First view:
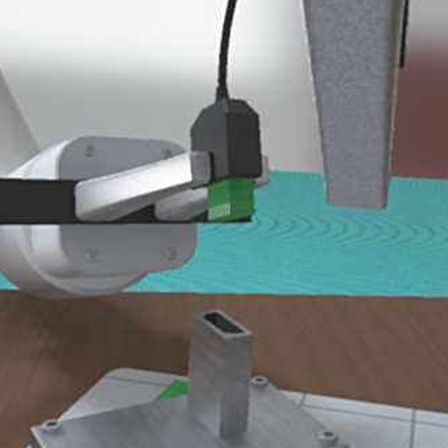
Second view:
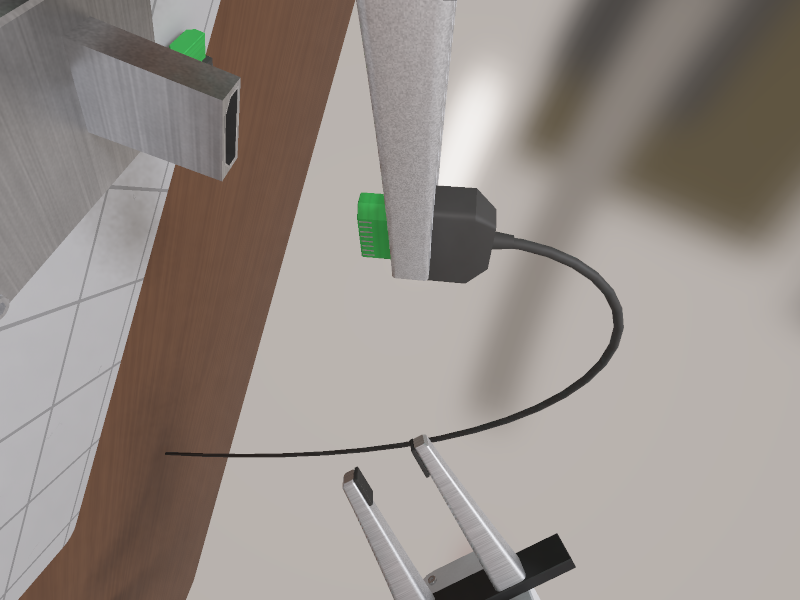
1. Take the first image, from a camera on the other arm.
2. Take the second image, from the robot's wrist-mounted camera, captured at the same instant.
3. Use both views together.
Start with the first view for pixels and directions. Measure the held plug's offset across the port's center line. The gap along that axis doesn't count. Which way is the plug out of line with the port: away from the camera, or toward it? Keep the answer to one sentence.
It is out of line toward the camera.
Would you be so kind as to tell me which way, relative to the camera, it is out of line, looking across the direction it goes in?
Toward the camera
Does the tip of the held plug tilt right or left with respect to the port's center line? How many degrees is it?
6.6° right
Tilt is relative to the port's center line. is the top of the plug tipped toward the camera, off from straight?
no
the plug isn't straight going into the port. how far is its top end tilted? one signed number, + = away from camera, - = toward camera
+18.5°
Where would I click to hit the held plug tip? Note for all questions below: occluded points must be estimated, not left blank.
(229, 218)
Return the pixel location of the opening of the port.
(221, 323)
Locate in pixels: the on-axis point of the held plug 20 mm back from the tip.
(225, 158)
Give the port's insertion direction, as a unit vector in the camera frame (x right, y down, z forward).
[-0.09, 0.98, 0.20]
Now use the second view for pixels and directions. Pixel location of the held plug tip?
(361, 229)
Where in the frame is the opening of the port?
(230, 132)
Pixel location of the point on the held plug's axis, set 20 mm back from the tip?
(429, 235)
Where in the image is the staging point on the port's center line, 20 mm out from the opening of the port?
(302, 160)
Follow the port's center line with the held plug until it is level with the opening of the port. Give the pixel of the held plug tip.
(221, 178)
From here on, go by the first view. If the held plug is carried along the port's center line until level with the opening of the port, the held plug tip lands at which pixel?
(221, 337)
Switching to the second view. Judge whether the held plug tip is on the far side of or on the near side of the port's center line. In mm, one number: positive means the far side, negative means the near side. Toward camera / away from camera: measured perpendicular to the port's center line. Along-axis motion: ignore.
4
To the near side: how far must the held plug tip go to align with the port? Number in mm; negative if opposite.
4
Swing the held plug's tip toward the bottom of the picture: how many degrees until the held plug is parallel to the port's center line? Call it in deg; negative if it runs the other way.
-15.9
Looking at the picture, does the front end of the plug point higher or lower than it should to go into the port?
lower
